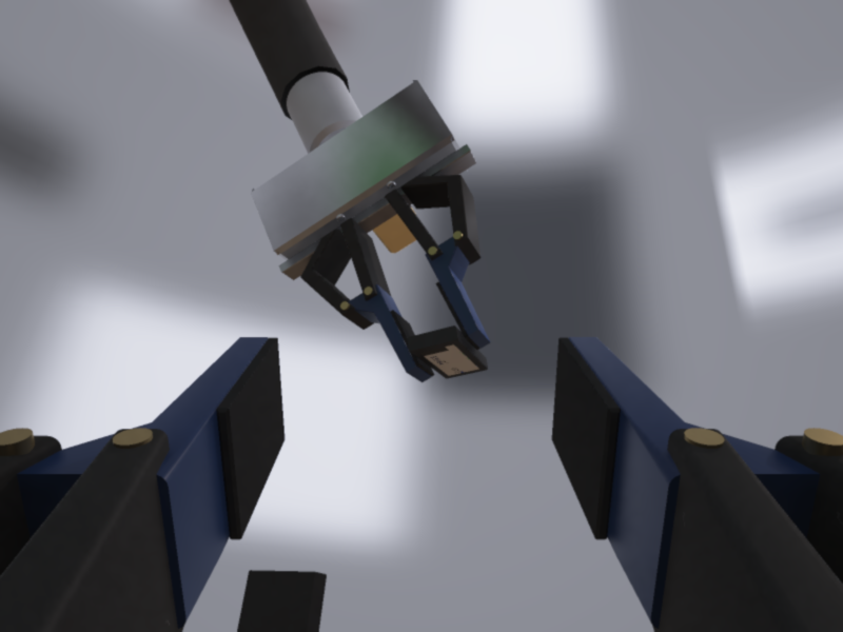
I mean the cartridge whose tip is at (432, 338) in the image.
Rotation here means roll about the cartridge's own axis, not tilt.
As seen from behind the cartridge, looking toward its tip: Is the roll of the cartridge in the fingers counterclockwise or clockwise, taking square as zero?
counterclockwise
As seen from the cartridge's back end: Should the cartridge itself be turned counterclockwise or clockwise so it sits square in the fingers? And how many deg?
18.1° clockwise
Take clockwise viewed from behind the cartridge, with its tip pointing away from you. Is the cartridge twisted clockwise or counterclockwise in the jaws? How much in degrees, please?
18.1° counterclockwise
